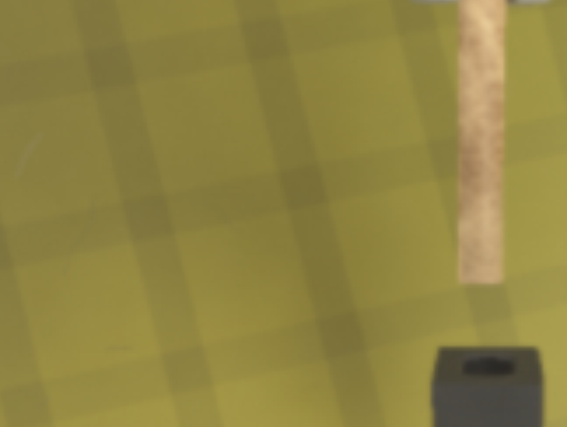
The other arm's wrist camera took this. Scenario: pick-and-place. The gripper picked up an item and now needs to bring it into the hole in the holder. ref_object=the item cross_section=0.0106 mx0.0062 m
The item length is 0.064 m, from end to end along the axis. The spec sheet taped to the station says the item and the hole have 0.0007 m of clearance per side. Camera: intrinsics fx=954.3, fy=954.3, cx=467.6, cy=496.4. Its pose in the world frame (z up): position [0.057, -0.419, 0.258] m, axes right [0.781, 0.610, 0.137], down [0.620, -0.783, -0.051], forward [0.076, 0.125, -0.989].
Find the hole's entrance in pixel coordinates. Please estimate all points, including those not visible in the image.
(488, 364)
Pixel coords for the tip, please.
(480, 279)
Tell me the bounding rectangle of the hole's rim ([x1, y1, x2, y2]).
[462, 353, 513, 375]
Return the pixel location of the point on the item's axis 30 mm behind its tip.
(481, 56)
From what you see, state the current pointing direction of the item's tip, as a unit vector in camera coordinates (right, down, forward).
[0.00, 0.94, 0.34]
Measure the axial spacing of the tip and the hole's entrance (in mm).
11 mm
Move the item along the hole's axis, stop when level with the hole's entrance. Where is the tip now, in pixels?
(480, 355)
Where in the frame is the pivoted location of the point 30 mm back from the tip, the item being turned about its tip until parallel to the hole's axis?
(481, 56)
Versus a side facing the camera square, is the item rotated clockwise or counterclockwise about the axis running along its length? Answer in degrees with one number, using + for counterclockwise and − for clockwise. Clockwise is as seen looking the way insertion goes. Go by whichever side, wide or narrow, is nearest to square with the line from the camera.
0.2
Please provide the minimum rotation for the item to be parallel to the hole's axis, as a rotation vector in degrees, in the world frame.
[3, 2, 1]
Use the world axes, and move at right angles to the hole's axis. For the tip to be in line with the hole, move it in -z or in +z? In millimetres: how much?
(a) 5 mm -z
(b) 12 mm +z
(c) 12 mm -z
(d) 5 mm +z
d
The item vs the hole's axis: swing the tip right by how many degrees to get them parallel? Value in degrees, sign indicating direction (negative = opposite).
0.1
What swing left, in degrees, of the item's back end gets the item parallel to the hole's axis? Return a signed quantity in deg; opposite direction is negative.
0.1
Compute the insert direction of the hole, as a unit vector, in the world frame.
[0.60, -0.67, -0.44]
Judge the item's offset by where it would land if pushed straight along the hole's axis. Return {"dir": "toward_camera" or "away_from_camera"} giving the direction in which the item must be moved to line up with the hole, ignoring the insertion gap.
{"dir": "toward_camera"}
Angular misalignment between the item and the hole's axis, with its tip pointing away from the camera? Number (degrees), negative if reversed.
-3.5
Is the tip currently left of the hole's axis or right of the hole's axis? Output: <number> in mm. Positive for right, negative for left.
-1
